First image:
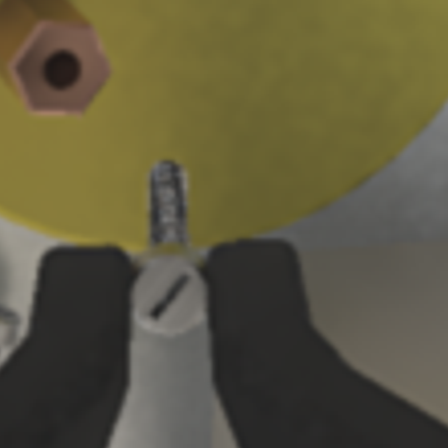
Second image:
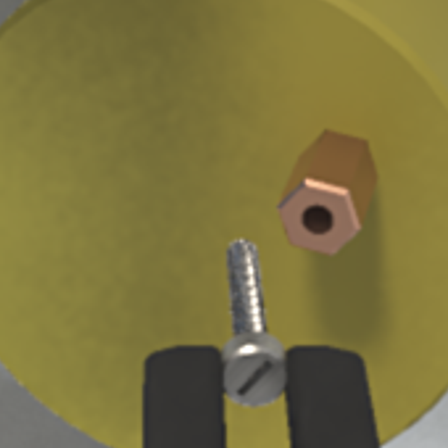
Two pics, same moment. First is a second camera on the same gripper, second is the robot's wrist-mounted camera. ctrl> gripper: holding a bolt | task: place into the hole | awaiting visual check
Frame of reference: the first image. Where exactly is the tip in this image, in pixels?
(167, 177)

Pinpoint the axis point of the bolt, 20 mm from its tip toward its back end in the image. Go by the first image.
(169, 277)

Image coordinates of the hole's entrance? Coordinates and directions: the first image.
(62, 69)

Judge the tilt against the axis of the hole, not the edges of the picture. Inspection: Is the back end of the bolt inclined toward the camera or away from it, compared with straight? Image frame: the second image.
The back end is inclined 7° toward the camera.

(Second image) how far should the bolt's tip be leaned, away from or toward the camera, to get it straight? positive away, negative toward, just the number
-7°

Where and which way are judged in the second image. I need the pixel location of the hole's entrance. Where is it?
(317, 219)

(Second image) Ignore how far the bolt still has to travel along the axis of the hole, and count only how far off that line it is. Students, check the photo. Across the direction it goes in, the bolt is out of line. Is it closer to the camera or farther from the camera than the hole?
Closer

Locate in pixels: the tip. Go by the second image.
(241, 253)

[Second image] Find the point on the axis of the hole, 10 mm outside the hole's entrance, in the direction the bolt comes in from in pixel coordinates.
(300, 264)

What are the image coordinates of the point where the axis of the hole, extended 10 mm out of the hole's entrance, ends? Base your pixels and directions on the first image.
(89, 100)

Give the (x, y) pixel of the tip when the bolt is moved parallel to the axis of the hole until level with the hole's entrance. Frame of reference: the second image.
(278, 174)

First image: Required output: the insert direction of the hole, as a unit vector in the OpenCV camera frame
[-0.31, -0.10, 0.94]

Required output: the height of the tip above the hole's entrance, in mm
17.6 mm

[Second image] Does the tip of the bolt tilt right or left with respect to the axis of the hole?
left

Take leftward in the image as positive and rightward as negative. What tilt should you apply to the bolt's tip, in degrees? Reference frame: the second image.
-13°

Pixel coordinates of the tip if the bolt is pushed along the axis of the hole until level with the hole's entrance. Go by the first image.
(113, 117)

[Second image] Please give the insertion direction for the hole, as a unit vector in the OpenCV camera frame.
[0.25, -0.55, 0.80]

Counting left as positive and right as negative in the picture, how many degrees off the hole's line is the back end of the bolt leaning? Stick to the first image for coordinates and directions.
15°

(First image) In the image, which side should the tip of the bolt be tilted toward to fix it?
Left
